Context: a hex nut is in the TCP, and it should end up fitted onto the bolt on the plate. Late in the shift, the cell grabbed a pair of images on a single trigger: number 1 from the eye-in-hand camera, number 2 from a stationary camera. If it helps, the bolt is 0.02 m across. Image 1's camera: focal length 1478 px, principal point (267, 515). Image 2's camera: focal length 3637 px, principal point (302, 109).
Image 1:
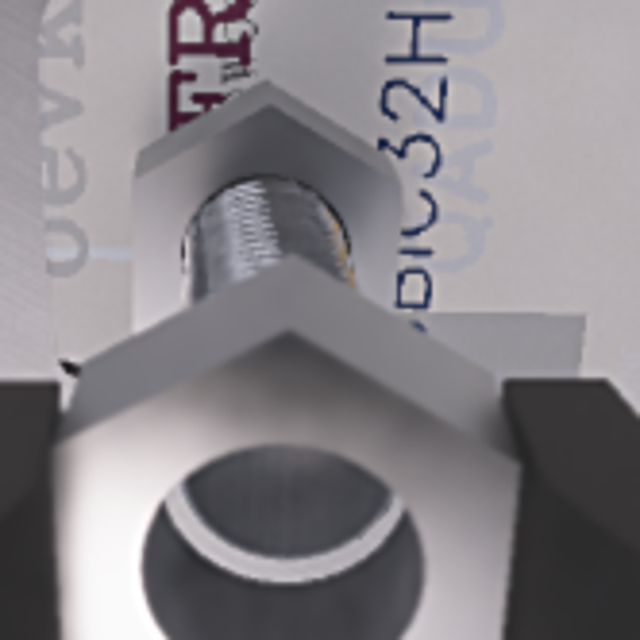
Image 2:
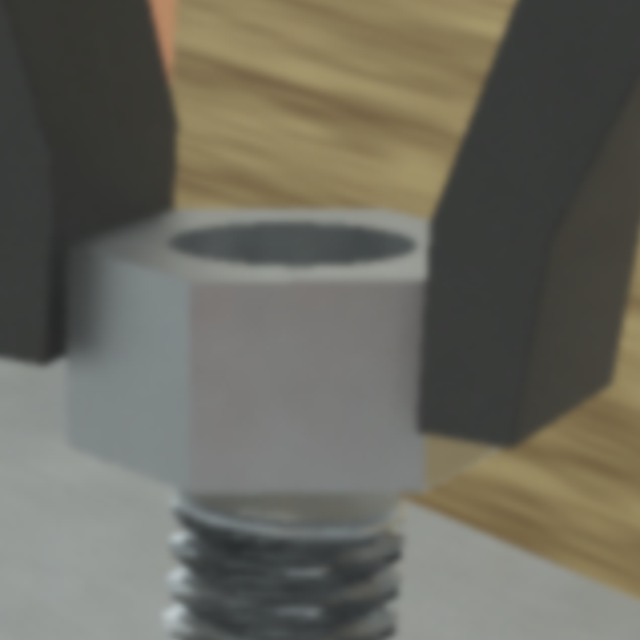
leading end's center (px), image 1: (284, 472)
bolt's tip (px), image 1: (290, 462)
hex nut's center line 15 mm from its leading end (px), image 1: (281, 561)
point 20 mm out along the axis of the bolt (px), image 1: (303, 575)
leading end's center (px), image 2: (290, 446)
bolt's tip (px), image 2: (290, 492)
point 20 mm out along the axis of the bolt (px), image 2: (309, 254)
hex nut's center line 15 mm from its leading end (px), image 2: (292, 267)
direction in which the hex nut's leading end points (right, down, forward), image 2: [-0.01, 0.99, 0.14]
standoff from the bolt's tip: 0.36 cm
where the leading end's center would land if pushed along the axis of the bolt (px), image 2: (287, 489)
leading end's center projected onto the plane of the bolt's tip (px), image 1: (282, 454)
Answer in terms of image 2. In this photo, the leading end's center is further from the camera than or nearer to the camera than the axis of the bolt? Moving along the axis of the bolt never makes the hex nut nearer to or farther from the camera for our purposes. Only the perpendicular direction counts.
further
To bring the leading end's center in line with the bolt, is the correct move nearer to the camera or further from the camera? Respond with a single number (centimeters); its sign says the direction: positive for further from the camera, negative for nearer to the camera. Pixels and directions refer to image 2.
-0.09
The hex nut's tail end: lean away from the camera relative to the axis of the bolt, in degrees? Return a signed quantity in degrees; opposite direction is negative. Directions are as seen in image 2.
0
